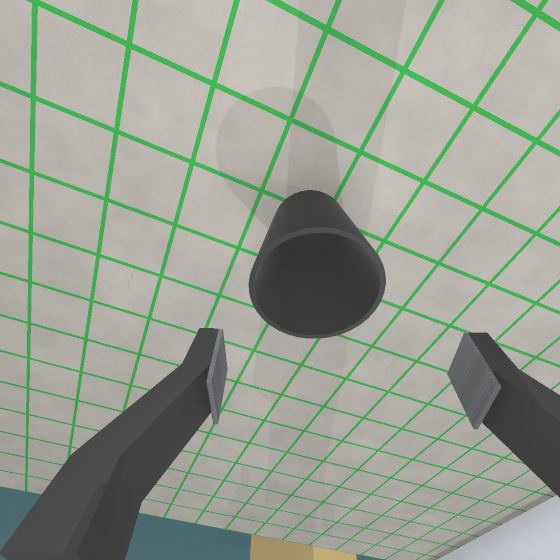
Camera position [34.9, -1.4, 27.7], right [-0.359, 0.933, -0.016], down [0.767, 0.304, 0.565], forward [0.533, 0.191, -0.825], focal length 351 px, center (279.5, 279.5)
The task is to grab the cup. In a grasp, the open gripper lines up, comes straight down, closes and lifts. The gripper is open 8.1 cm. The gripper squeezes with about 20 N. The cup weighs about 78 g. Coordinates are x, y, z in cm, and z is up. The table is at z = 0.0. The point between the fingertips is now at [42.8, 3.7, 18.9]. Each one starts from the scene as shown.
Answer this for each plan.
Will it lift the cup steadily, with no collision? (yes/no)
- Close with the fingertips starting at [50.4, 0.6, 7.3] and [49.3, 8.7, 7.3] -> no
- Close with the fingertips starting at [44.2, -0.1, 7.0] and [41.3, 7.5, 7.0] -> no
